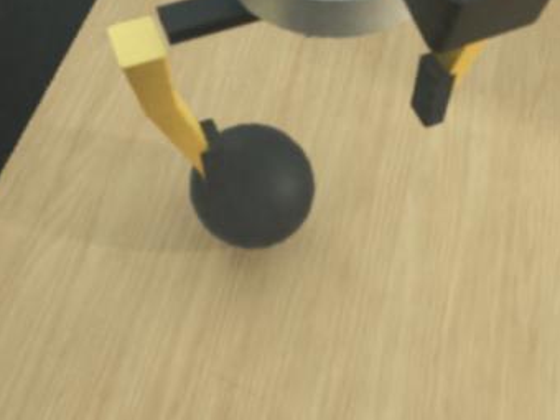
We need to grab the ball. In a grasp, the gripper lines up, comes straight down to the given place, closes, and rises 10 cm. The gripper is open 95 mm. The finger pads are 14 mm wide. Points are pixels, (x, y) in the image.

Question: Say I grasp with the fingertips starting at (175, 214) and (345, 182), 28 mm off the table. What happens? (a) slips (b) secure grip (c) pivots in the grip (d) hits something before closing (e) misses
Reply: b
